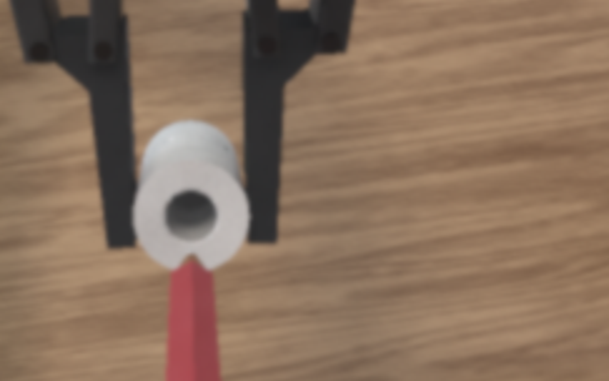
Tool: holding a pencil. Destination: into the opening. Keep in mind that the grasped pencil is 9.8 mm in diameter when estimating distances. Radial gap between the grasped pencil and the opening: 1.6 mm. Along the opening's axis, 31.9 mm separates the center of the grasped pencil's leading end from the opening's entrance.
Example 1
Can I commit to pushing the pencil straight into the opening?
Yes. It's lined up and straight, so guide it straight in.
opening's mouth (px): [191, 217]
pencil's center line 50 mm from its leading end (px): [192, 330]
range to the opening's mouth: 28.6 cm
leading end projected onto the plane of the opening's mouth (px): [190, 217]
